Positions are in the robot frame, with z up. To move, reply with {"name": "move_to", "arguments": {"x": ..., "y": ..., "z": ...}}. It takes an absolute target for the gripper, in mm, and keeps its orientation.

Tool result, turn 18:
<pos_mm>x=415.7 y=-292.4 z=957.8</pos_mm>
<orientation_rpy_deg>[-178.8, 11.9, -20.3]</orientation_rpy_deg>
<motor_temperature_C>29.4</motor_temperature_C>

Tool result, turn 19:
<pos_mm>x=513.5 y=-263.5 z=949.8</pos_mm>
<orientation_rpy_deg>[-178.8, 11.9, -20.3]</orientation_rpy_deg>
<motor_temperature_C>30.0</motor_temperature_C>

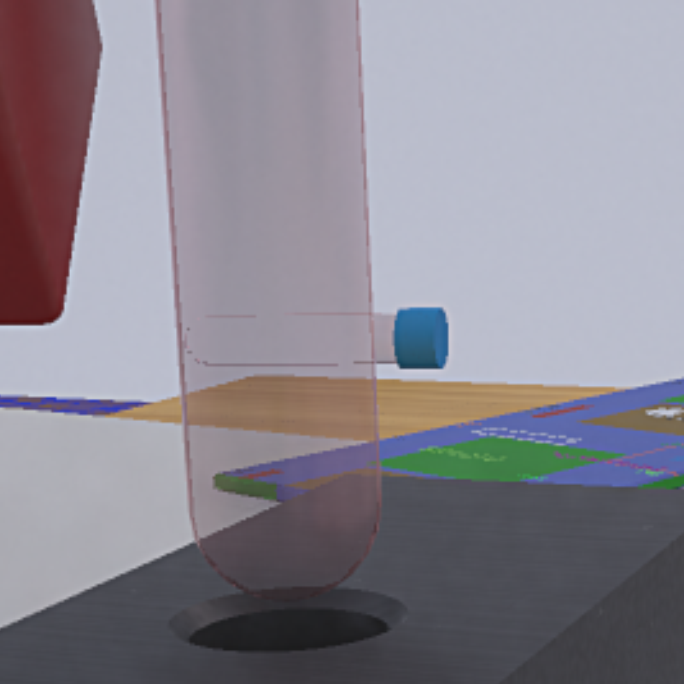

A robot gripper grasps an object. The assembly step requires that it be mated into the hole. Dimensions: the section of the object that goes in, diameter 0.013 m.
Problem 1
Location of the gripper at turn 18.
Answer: x=415.7 y=-292.4 z=957.8

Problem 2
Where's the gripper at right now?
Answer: x=513.5 y=-263.5 z=949.8

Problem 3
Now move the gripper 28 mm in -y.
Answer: {"name": "move_to", "arguments": {"x": 513.5, "y": -291.5, "z": 949.8}}
